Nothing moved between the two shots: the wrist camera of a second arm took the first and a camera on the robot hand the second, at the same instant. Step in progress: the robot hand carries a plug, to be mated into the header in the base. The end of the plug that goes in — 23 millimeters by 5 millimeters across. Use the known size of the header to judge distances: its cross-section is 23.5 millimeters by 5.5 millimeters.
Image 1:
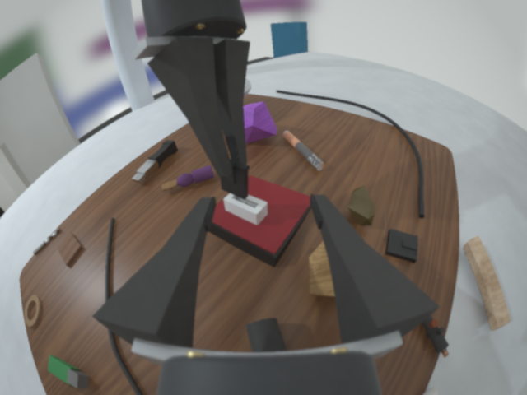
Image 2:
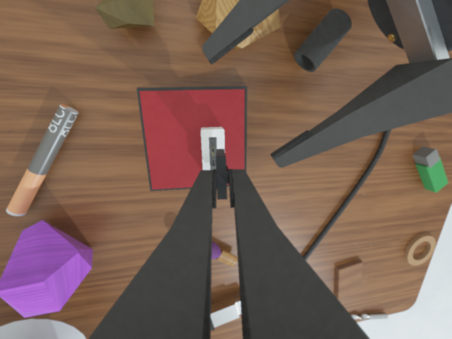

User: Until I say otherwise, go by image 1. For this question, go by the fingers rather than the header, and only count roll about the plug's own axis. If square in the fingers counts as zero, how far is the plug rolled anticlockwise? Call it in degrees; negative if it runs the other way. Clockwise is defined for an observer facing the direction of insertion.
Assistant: 0
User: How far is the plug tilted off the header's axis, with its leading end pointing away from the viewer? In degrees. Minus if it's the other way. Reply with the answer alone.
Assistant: -1
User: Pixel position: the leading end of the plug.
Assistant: [234, 193]
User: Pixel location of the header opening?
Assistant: [244, 200]
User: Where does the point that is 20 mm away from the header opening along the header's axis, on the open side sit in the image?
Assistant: [242, 180]
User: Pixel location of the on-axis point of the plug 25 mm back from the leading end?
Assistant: [233, 165]
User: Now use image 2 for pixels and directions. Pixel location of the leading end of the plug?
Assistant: [220, 166]
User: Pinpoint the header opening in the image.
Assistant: [213, 154]
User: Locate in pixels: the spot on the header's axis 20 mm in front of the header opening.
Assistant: [215, 162]
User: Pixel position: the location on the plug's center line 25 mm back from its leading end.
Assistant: [221, 177]
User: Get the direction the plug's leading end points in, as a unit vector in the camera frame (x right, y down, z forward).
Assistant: [-0.04, -0.27, 0.96]
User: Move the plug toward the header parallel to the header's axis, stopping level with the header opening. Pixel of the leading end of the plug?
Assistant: [219, 162]
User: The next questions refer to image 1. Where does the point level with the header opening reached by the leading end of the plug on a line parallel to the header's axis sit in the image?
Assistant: [235, 201]
